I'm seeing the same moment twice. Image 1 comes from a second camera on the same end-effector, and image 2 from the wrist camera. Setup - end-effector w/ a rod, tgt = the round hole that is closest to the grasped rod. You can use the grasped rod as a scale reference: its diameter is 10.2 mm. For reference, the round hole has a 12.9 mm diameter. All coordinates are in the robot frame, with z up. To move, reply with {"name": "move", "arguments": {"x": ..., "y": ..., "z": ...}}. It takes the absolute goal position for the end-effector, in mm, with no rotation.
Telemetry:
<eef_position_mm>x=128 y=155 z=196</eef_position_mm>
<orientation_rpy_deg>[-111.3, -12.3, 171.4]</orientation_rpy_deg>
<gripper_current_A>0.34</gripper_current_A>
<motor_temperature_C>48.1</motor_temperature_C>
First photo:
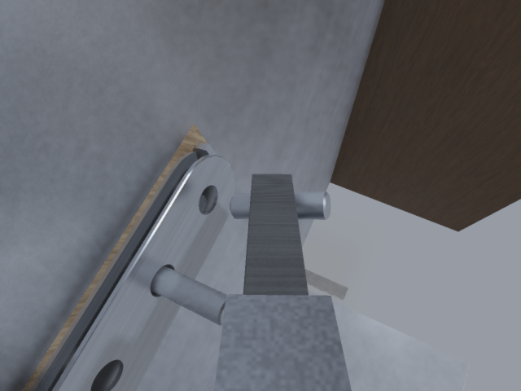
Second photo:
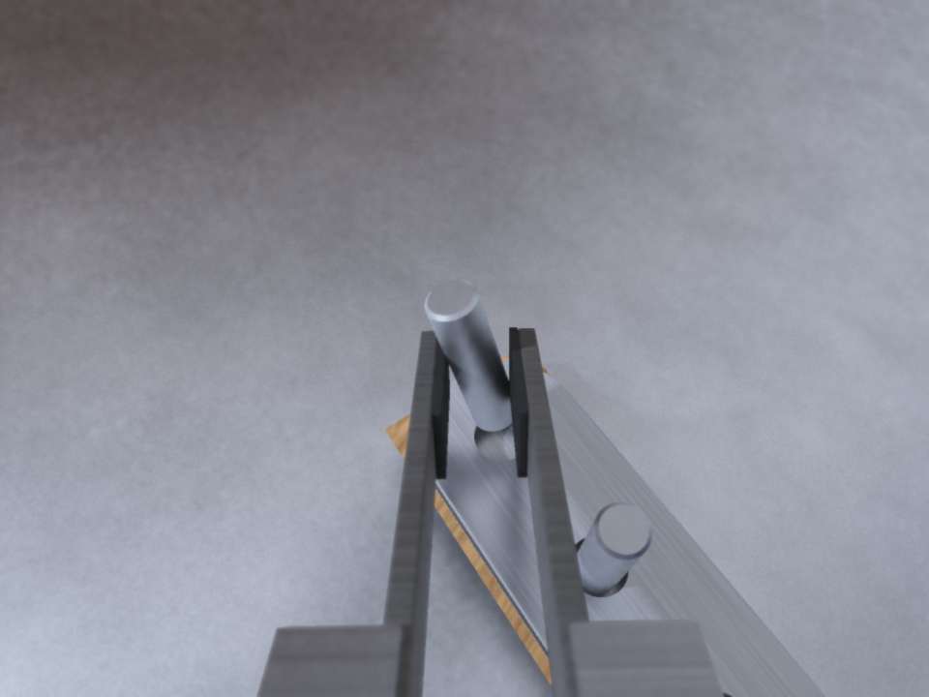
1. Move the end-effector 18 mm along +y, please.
{"name": "move", "arguments": {"x": 128, "y": 173, "z": 196}}
